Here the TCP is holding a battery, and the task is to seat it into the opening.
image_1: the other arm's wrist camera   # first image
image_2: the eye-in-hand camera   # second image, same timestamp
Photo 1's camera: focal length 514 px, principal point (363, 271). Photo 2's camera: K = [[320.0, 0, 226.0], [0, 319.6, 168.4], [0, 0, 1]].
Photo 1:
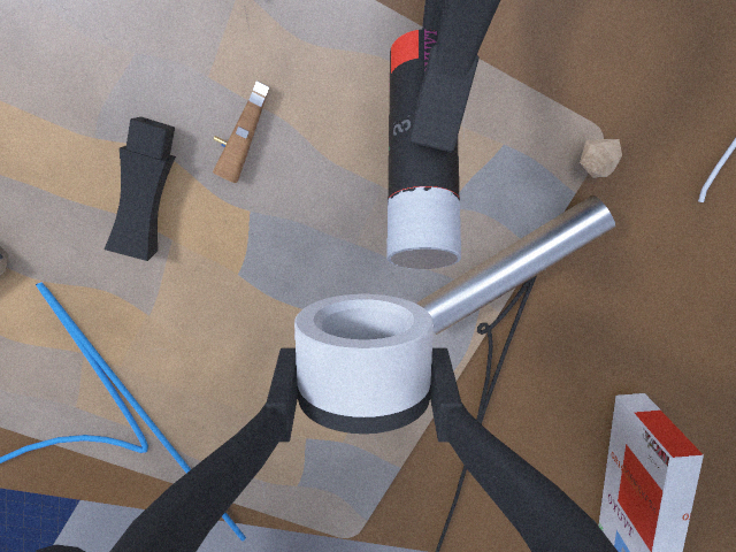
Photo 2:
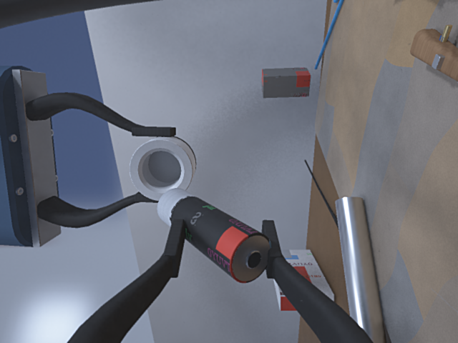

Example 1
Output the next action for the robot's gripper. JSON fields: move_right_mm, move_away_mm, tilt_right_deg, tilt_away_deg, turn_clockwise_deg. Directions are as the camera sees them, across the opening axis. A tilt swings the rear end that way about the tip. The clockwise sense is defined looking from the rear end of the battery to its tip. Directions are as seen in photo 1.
{"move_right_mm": -16.4, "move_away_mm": -10.8, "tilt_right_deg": 1, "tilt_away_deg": -34, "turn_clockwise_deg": 0}
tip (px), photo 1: (423, 259)
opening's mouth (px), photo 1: (363, 317)
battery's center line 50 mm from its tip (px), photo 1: (422, 106)
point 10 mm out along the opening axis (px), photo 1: (363, 283)
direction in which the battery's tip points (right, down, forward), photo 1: [-0.03, 0.96, -0.27]
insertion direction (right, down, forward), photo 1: [0.00, 0.95, 0.31]
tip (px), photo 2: (174, 205)
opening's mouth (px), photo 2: (161, 170)
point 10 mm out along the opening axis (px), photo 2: (157, 174)
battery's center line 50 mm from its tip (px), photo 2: (223, 239)
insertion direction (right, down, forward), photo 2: [-0.01, -0.21, 0.98]
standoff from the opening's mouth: 13.7 mm
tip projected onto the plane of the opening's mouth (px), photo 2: (177, 198)
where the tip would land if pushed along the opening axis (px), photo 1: (422, 304)
